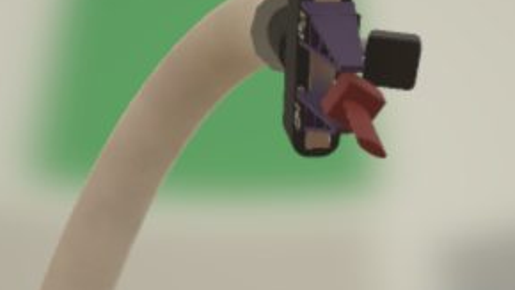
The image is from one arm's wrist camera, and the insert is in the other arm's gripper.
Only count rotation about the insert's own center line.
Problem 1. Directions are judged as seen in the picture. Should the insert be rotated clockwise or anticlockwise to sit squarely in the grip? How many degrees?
31 degrees anticlockwise
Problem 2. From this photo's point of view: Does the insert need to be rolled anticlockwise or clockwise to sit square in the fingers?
Anticlockwise
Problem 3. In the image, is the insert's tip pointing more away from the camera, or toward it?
Toward
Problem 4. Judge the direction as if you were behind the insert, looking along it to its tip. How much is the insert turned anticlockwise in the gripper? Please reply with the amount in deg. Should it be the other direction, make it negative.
31
